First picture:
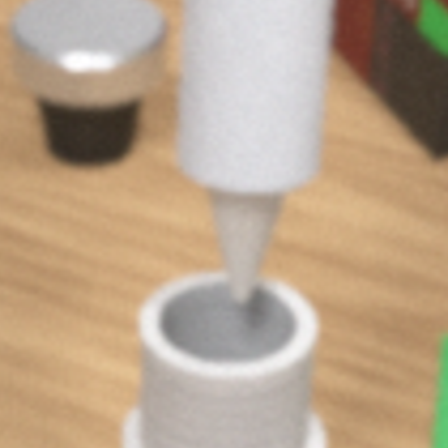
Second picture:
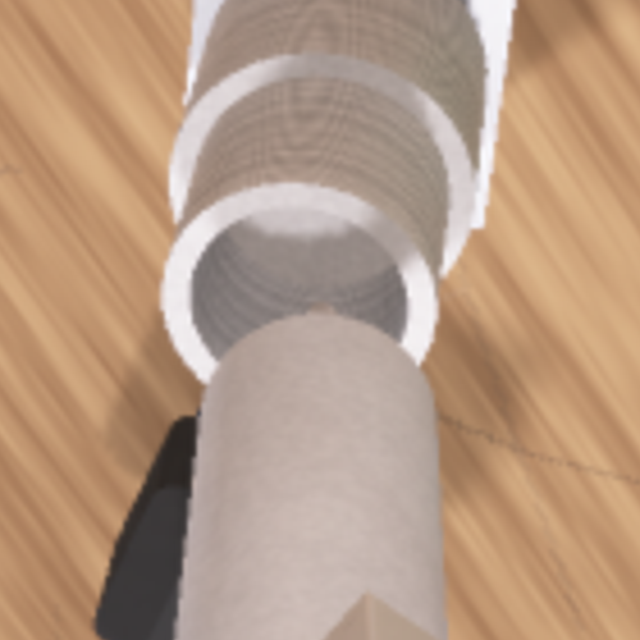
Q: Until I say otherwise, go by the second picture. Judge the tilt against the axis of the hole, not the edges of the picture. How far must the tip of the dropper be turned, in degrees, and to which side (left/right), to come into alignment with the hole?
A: 3.7 degrees, right

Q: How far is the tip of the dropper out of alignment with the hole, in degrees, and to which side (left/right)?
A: 3.7 degrees, left

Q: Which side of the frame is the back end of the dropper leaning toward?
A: Right

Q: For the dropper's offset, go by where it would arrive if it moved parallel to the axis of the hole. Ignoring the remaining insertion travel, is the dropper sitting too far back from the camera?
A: No.

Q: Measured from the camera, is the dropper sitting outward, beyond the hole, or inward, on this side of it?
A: Inward

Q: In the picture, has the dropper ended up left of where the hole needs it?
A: No

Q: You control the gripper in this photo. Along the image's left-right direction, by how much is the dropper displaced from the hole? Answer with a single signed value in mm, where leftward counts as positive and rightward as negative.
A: -1.8 mm

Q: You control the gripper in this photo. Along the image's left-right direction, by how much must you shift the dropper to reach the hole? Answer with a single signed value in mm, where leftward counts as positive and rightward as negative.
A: +1.8 mm

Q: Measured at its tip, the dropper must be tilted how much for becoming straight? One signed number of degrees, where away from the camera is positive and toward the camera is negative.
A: -7.5°

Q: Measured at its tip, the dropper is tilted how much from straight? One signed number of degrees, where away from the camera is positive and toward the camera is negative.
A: +7.5°

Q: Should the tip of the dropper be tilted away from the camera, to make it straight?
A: No
